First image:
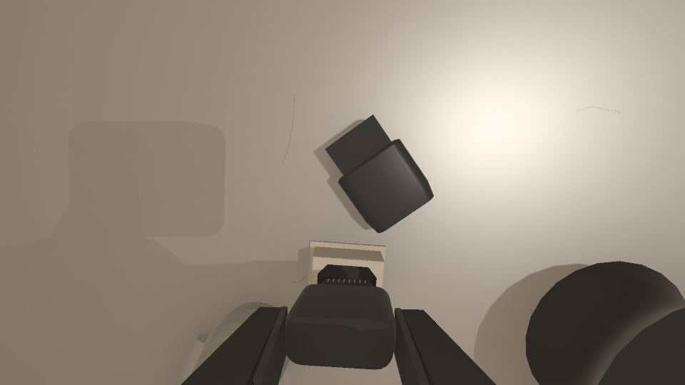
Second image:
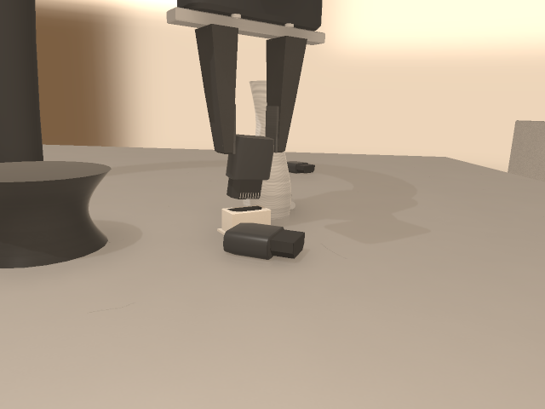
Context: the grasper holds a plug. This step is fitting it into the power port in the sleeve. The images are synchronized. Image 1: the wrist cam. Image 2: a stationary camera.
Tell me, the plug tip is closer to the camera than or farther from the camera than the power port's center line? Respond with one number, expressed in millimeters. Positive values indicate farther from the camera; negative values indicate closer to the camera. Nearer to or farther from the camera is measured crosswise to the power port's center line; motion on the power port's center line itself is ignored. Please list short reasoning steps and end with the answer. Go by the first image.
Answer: The first image: leading end at (346, 292), power port at (346, 278)
The second image: leading end at (245, 196), power port at (246, 209)
Let g be the gap along the axis, d the offset away from the first image's camera, and s the offset to the right in the first image
s ≈ -0.2 mm
In the first image it looks 4.5 mm out along the axis: 0.38 g + 0.93 d = 4.5
In the second image it looks 7.3 mm out along the axis: 0.97 g + 0.19 d - 0.13 s = 7.3
Solving: g = 7.1 mm, d = 1.9 mm
=> 1.9
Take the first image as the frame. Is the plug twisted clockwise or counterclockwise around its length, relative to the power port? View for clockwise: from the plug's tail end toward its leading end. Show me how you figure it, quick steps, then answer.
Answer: Across its leading end, its midline runs from (316, 291) to (377, 293)
Matched to the power port, that would run from (316, 289) to (377, 295)
So it's rolled about 4° counterclockwise
=> counterclockwise
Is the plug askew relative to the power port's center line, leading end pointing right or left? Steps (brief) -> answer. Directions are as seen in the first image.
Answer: Leading end at (346, 292)
30 mm back along its center line: (340, 330)
If it were straight, that would be at (348, 343)
The difference has a component of 7.7 px left
At about 3.98 px/mm, that's 7.7 / 3.98 = 1.9 mm
Its tail end leans asin(1.9 / 30) = 4° that way, so its leading end points right
=> right
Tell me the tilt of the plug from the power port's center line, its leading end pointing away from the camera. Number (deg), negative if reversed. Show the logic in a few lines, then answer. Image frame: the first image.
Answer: Leading end at (346, 292)
30 mm back along its center line: (340, 330)
If it were straight, that would be at (348, 343)
The difference has a component of 13.0 px closer to the camera
At about 3.7 px/mm, that's 13.0 / 3.7 = 3.5 mm
Its tail end leans asin(3.5 / 30) = 7° that way, so its leading end points farther from the camera
=> 7
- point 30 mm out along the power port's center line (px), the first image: (348, 321)
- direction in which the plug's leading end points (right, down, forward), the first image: [0.09, -0.02, 1.00]
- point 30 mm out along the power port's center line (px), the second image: (247, 159)
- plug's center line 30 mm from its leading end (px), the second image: (251, 148)
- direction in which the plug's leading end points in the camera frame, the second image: [-0.15, 0.95, 0.27]
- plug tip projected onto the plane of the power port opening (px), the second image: (244, 208)
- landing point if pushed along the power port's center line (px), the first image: (346, 284)
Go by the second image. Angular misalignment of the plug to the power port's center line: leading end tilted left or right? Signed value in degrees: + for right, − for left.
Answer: -7
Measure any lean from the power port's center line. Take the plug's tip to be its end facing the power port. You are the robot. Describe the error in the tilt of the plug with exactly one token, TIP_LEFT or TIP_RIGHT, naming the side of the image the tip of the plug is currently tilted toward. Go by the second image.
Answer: TIP_LEFT
